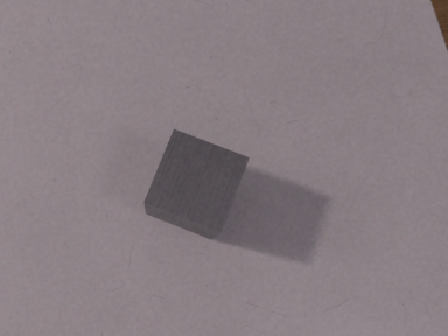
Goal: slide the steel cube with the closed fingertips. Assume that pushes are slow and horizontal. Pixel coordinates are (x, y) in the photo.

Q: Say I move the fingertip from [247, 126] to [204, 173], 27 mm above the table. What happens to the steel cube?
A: It slides along with almost no turn.
